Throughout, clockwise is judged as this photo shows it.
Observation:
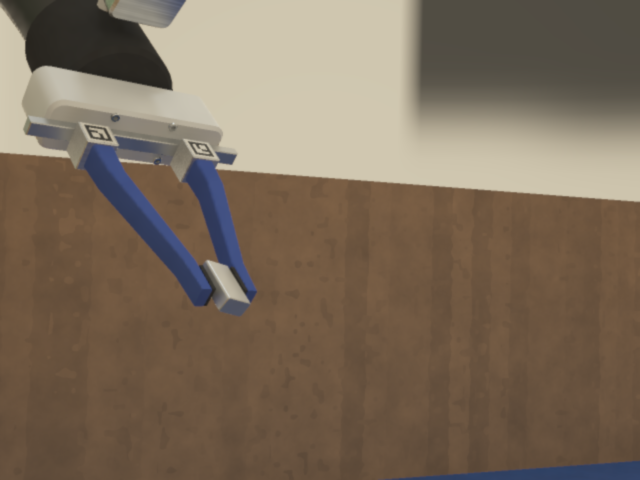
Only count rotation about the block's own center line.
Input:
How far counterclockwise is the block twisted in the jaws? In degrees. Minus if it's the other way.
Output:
-13
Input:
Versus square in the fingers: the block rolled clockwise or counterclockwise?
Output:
Clockwise
